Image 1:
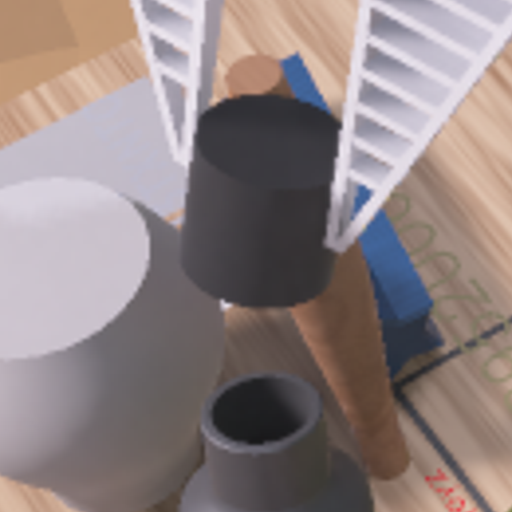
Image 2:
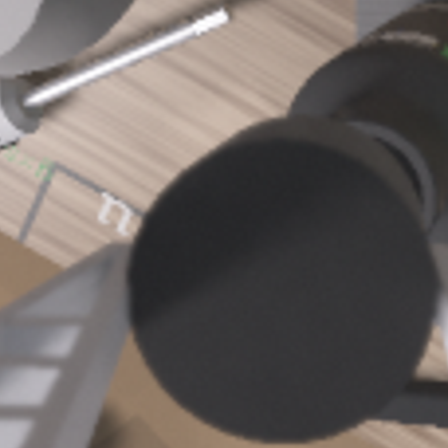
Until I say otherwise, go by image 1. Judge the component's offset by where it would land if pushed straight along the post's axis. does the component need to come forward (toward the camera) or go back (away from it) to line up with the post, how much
forward, 4 mm

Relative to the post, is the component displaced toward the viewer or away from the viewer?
Away from the viewer

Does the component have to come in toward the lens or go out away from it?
in

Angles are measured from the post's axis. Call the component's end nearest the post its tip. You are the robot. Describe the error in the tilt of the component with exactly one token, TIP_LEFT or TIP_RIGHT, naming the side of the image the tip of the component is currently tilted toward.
TIP_LEFT

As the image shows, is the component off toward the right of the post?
Yes

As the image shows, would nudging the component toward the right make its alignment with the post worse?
Yes
